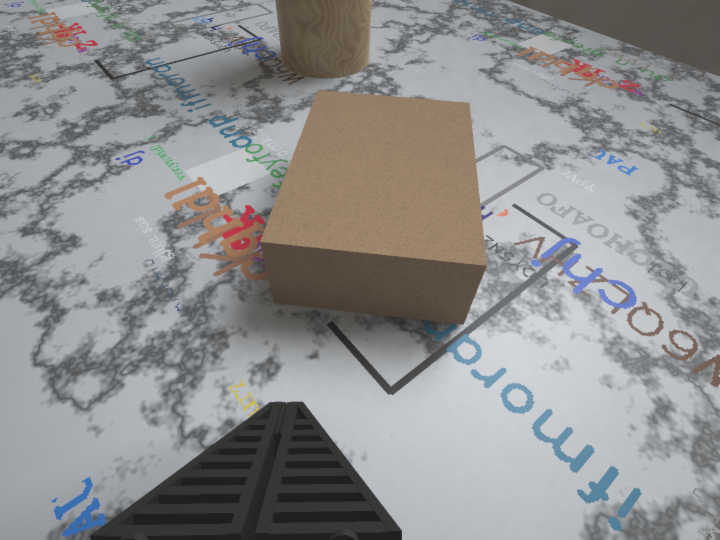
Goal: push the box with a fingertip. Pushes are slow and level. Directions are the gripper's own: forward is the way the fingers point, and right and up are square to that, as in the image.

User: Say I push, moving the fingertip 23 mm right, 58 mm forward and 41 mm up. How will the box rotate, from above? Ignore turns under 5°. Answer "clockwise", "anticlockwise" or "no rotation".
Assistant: no rotation

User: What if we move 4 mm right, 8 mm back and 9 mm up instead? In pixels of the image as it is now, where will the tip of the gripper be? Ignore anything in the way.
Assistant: [295, 405]
